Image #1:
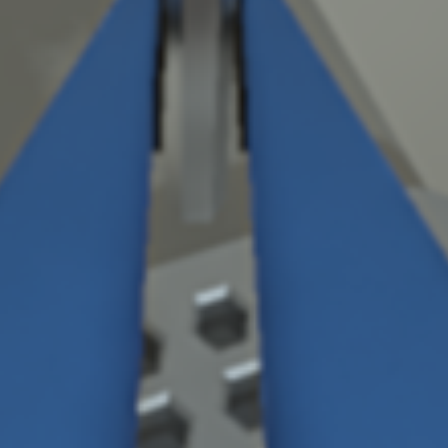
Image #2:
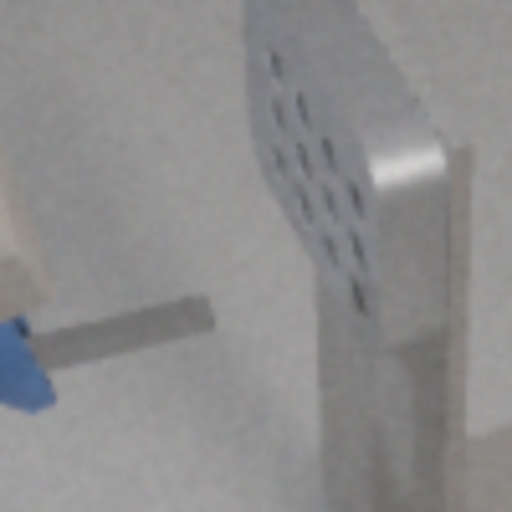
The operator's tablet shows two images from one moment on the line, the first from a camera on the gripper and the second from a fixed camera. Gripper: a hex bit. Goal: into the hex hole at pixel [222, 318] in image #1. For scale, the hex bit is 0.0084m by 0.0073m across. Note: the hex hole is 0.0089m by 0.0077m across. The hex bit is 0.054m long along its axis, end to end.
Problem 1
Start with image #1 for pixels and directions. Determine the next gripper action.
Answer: Swing the hex bit's tail end 2.8 degrees away from the viewer, pivoting on its tip. Roll it 20.3 degrees anticlockwise, as seen from its tail end. Move the hex bit 4.1 mm to the right and 2.6 mm toward the viewer. Then slide it straight in.

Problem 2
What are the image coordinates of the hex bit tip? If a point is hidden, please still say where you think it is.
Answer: (195, 199)

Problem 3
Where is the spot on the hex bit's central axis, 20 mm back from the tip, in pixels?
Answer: (197, 115)

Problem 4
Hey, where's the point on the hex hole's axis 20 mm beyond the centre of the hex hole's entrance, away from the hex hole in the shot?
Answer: (224, 244)

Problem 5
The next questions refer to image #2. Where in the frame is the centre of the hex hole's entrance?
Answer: (328, 251)

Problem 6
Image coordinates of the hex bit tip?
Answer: (208, 311)

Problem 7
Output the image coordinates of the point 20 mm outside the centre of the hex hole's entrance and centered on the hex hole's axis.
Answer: (234, 278)

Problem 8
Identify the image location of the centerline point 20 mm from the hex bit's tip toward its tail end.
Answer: (111, 336)

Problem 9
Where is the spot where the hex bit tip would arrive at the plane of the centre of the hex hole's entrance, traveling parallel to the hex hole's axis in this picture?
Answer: (334, 275)

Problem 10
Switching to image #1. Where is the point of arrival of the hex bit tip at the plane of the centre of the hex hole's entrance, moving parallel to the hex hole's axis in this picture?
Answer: (195, 301)
